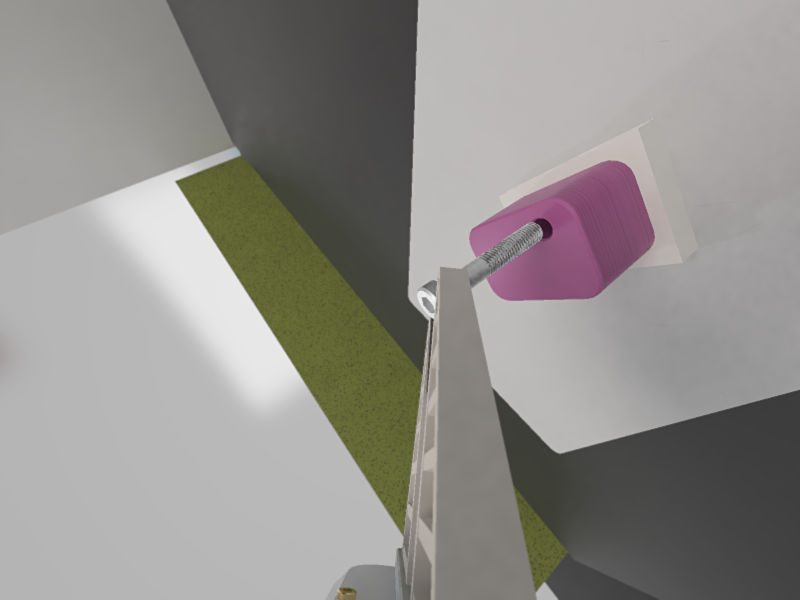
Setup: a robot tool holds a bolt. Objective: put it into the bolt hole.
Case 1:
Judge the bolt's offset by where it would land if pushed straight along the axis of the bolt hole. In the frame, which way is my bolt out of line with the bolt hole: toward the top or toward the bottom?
top
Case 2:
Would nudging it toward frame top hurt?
Yes
